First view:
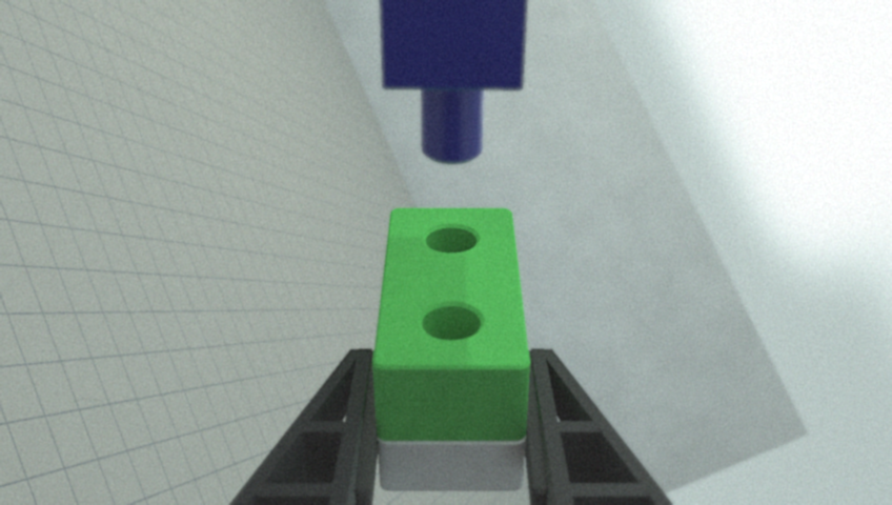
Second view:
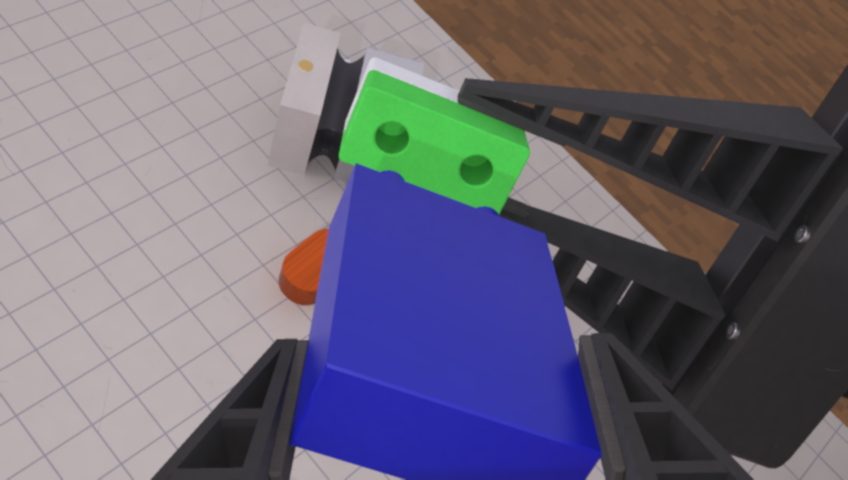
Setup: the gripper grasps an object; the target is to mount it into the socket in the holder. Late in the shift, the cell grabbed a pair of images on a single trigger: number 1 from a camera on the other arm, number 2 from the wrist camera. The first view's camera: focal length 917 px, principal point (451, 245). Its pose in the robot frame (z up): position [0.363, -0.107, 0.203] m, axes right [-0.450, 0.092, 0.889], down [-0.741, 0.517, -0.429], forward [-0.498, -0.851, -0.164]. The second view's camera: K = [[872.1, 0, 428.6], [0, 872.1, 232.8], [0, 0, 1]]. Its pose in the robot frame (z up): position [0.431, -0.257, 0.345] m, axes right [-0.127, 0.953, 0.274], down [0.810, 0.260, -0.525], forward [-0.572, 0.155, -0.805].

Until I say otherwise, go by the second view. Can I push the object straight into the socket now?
Yes. It's lined up and straight, so push it straight in.

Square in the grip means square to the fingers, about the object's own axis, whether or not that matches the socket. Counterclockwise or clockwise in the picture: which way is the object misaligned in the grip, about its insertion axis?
clockwise

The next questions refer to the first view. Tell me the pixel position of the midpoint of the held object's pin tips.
(451, 117)

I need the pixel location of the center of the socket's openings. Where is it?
(451, 276)

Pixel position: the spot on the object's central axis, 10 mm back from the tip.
(452, 48)

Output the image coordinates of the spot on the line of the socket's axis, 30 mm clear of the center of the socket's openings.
(451, 95)

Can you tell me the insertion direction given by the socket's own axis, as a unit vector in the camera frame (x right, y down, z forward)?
[0.00, 0.85, 0.52]

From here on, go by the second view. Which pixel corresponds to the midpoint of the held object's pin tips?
(436, 203)

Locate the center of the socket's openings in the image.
(434, 155)

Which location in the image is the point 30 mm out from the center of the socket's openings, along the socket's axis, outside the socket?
(436, 210)

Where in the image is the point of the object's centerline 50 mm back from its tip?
(442, 330)

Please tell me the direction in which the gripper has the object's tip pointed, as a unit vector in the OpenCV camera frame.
[-0.01, -0.48, 0.88]

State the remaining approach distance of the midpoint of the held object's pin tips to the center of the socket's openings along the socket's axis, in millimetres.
26.7 mm

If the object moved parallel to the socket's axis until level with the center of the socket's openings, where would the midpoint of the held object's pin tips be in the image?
(434, 155)

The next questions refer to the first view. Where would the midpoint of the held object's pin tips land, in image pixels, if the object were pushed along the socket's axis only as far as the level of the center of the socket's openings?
(451, 275)
